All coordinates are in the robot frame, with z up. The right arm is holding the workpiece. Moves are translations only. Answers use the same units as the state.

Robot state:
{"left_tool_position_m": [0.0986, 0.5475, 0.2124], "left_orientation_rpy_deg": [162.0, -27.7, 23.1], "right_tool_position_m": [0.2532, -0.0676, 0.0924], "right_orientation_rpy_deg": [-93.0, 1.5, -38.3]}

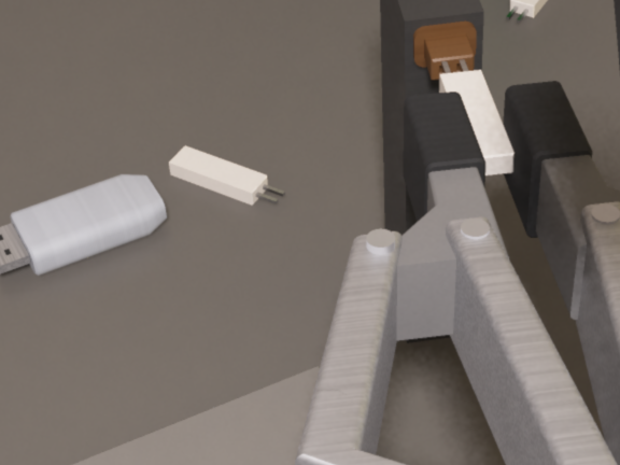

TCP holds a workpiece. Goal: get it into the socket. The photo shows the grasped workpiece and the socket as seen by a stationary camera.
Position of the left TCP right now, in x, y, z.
[0.0986, 0.5475, 0.2124]
